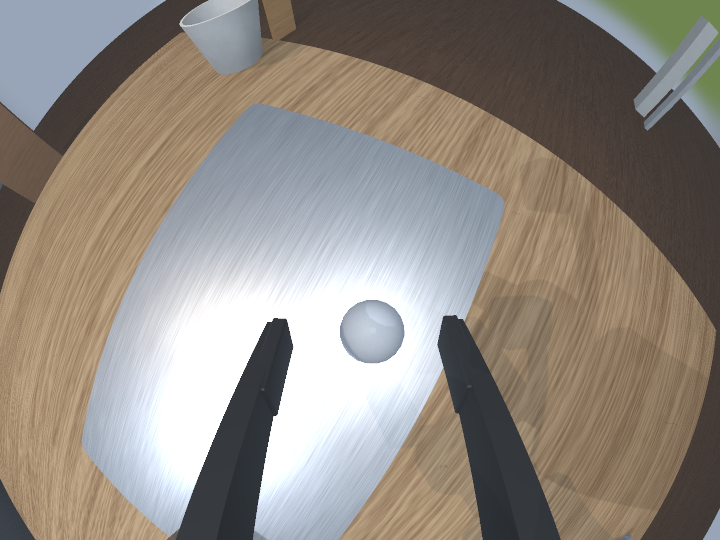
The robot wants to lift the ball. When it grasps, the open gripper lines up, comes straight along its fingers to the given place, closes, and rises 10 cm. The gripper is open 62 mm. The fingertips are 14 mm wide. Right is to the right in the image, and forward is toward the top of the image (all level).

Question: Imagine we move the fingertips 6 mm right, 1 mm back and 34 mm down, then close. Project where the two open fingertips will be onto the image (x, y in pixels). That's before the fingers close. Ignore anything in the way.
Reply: [318, 337] and [434, 334]

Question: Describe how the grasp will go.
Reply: It's held firmly, and lifts cleanly.

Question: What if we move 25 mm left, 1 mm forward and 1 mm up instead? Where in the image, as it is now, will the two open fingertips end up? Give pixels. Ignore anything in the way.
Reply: [235, 328] and [379, 330]

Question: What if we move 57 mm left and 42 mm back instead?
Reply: [179, 411] and [301, 429]

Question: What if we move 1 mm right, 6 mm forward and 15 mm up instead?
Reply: [284, 315] and [452, 312]

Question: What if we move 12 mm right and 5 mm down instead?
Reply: [321, 334] and [463, 329]

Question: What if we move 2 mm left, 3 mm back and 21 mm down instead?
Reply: [296, 341] and [424, 339]

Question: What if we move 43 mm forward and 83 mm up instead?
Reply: [209, 92] and [515, 87]
